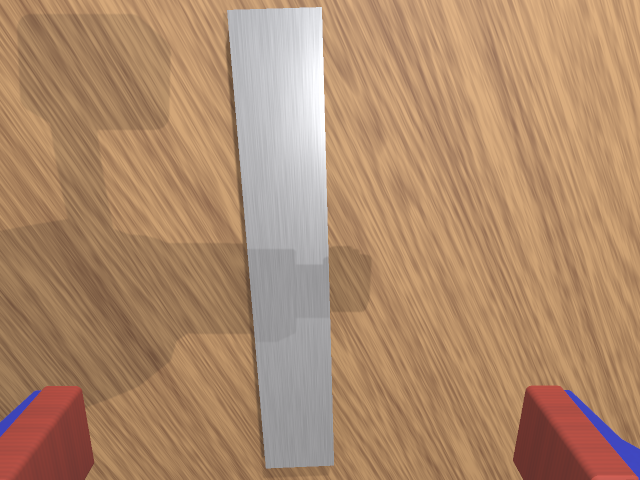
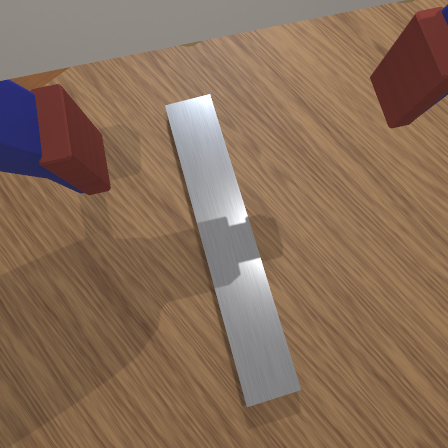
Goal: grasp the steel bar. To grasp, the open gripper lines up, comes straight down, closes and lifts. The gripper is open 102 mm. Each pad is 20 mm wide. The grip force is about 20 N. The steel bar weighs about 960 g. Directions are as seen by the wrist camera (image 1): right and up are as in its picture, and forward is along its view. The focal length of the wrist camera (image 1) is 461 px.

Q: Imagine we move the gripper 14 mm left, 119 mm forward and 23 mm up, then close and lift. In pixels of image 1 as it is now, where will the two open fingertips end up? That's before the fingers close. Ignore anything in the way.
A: [182, 281] and [388, 282]

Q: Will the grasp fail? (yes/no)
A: yes
